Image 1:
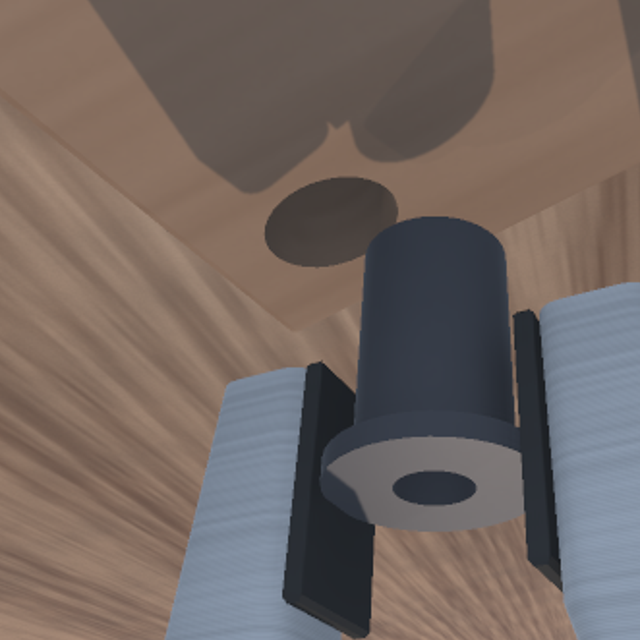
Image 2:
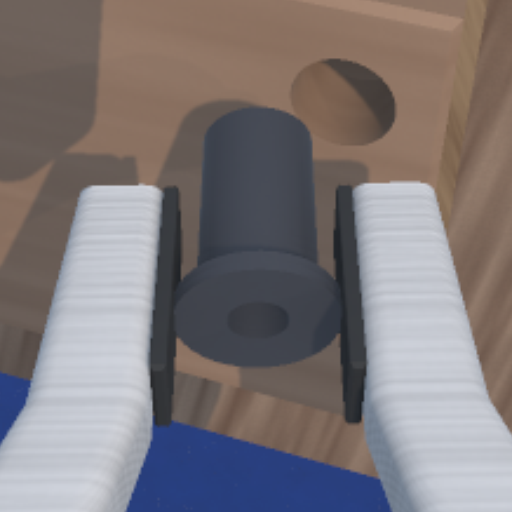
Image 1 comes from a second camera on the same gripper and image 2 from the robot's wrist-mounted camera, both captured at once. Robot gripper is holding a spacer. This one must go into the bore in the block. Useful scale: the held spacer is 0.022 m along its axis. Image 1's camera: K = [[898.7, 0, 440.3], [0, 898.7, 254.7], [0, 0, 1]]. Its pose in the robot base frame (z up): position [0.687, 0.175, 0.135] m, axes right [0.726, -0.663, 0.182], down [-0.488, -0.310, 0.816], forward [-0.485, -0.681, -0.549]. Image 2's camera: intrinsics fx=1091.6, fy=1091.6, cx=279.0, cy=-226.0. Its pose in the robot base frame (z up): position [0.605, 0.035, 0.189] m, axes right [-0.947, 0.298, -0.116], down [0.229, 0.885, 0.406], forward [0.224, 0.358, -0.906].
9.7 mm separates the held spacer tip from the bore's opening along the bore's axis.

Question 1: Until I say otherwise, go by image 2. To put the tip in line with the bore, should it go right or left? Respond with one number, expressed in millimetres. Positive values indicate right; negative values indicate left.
+8.2
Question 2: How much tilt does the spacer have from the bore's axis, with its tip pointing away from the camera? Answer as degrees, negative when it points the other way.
-5.3
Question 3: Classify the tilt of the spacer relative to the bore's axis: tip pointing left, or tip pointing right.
Left
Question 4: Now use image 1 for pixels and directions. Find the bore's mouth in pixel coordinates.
(332, 224)
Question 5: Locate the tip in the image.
(435, 262)
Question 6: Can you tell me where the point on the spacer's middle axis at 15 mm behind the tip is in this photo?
(434, 409)
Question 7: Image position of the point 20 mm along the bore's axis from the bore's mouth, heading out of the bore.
(384, 398)
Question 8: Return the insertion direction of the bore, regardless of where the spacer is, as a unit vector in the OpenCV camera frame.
[-0.29, -0.77, 0.57]
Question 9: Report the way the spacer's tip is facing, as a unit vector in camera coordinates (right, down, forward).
[0.00, -0.79, 0.62]
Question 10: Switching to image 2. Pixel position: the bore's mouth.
(342, 103)
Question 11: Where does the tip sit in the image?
(257, 143)
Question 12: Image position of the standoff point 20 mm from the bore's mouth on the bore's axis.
(308, 225)
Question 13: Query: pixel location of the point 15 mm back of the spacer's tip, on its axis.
(258, 259)
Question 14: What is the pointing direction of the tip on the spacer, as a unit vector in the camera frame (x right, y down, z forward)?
[-0.02, -0.54, 0.84]
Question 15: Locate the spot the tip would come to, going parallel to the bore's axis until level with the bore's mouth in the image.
(277, 90)
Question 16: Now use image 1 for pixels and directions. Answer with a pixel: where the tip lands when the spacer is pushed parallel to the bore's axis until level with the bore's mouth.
(406, 184)
